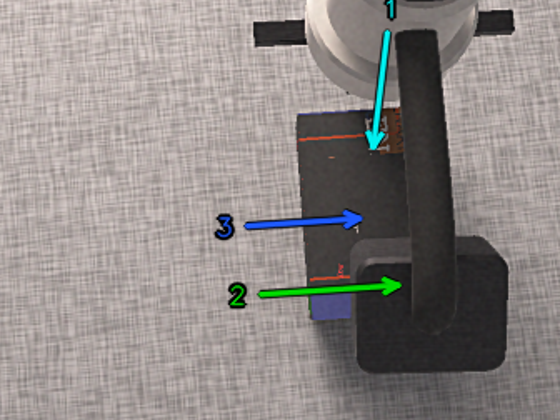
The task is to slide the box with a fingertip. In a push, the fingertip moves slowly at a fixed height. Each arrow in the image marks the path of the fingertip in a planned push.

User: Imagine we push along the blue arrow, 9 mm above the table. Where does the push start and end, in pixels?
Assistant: From (247, 226) to (359, 218)

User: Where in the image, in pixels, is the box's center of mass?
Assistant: (369, 213)

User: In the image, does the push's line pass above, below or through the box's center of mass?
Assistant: Through it

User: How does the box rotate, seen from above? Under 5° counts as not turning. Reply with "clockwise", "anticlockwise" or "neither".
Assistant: neither
